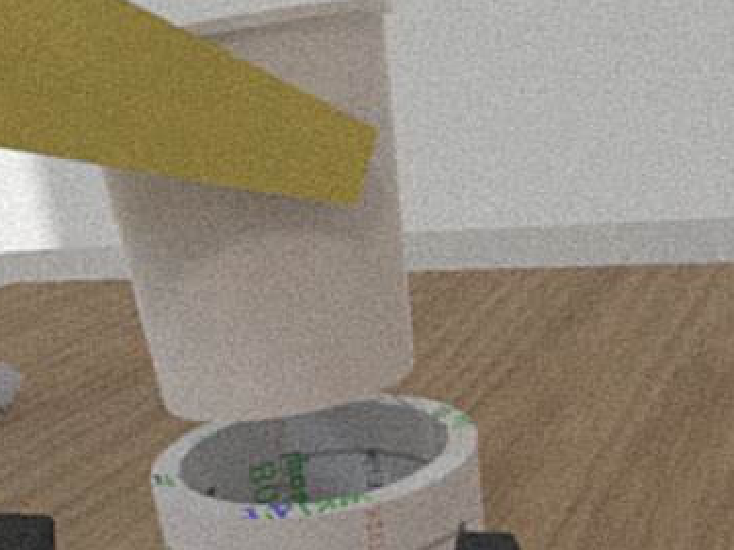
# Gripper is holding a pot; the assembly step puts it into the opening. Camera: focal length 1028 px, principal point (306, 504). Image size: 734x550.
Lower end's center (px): (288, 380)
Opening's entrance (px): (312, 447)
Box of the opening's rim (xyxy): [179, 401, 448, 505]
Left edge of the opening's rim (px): (179, 466)
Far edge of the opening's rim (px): (305, 405)
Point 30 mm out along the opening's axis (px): (294, 316)
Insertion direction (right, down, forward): [0.13, 0.90, 0.41]
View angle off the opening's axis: 69°
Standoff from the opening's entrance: 17 mm
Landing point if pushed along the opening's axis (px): (299, 450)
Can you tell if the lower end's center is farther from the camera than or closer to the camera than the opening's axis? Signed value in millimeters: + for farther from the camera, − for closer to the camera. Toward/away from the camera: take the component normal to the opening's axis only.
0
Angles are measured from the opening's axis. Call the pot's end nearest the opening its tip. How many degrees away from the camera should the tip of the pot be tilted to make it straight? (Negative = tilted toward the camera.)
3°
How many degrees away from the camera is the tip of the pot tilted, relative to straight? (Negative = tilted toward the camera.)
-3°
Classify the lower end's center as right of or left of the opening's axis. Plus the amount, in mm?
3 mm left
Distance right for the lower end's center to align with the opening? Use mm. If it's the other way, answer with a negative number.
3
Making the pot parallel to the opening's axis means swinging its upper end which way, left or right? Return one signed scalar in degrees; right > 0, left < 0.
2
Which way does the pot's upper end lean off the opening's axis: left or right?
Left
